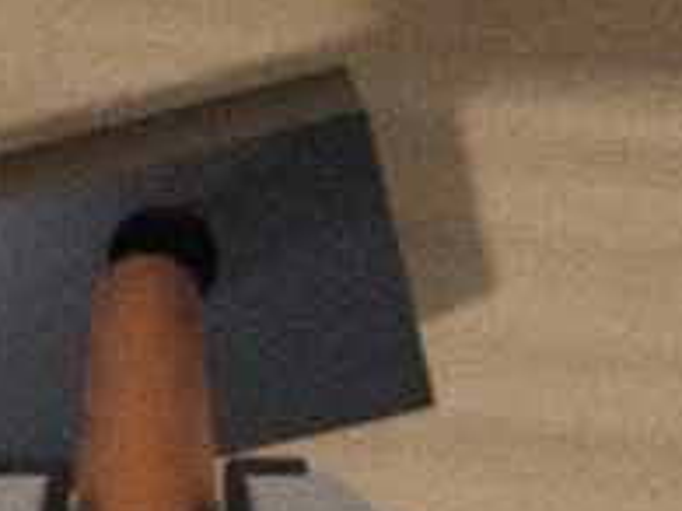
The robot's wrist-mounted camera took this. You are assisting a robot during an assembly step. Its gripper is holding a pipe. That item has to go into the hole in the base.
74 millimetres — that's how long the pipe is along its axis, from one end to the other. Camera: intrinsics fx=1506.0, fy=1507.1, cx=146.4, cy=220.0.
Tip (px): x=146, y=305
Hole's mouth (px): x=163, y=259
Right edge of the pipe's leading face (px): x=200, y=307
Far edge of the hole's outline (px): x=160, y=313
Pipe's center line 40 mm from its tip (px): x=146, y=465
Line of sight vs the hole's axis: 19.0°
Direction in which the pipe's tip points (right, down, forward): [0.00, -0.30, 0.95]
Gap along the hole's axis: 11 mm
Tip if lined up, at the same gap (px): x=162, y=290
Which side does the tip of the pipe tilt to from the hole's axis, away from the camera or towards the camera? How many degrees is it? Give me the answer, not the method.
Away, 0.1°
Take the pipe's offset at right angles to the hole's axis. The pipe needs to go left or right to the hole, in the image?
Right
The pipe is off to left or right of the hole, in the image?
Left
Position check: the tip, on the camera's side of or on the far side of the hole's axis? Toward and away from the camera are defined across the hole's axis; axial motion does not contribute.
Far side
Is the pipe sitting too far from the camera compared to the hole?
Yes
